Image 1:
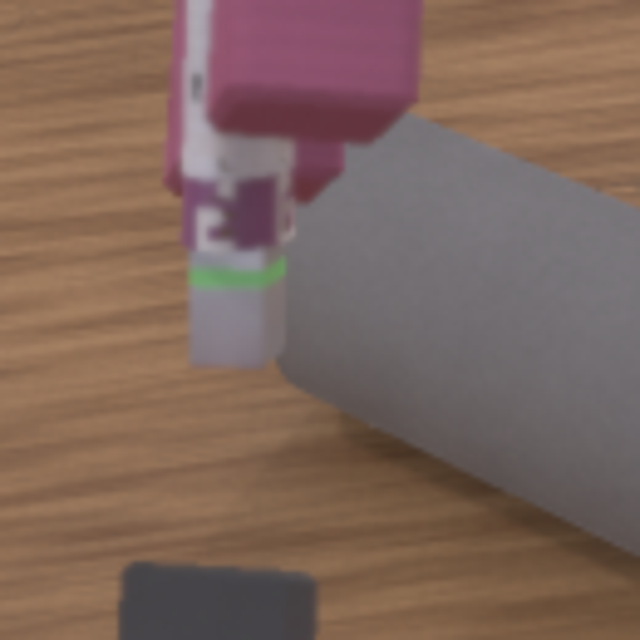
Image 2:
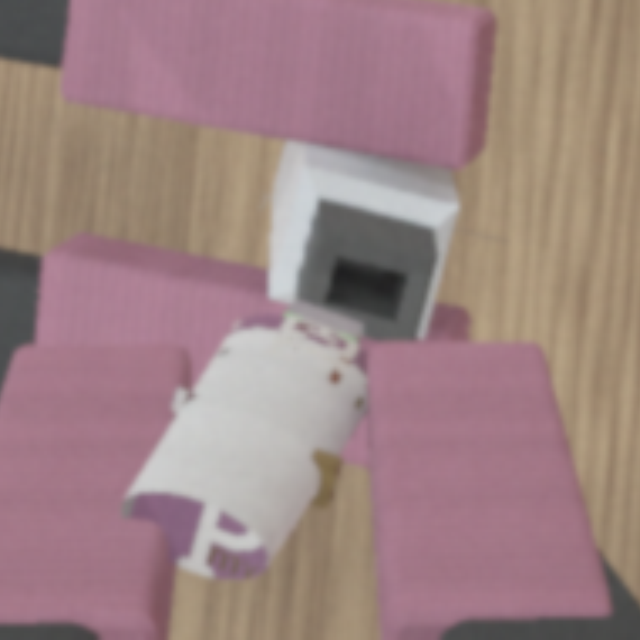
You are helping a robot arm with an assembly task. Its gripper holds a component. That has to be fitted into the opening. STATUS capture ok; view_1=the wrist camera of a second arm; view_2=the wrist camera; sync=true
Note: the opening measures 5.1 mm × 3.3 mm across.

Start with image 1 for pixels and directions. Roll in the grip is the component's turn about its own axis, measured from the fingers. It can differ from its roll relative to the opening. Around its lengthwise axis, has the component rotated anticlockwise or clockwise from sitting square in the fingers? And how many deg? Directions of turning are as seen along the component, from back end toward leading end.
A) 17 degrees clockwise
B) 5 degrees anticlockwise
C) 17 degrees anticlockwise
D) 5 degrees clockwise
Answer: A
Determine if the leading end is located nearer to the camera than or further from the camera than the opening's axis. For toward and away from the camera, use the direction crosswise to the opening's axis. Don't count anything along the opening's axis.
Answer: Nearer
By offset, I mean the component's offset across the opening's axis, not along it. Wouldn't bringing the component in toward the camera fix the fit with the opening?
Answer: No
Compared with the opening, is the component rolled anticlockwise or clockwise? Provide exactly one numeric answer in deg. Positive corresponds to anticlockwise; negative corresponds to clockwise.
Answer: -1
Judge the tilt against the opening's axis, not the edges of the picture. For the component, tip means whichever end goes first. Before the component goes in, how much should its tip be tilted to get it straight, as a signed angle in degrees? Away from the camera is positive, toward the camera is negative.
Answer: -12°
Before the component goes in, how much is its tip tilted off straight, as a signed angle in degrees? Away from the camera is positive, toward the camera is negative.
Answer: +12°
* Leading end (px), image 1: (237, 358)
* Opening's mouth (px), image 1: (223, 567)
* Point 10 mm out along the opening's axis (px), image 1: (237, 319)
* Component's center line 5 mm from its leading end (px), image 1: (238, 235)
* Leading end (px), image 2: (323, 333)
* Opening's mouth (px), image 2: (366, 289)
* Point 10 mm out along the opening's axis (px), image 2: (371, 346)
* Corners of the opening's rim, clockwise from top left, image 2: (337, 256), (408, 275), (396, 322), (324, 303)
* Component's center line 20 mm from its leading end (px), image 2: (251, 445)
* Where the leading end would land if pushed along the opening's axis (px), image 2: (322, 287)
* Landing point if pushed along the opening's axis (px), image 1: (225, 566)
